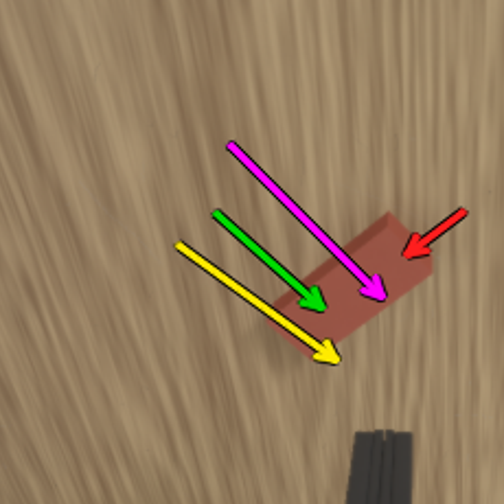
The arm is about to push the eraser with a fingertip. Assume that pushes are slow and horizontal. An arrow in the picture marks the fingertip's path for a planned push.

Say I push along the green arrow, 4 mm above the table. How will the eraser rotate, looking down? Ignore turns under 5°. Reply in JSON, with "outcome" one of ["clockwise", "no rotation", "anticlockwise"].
{"outcome": "anticlockwise"}
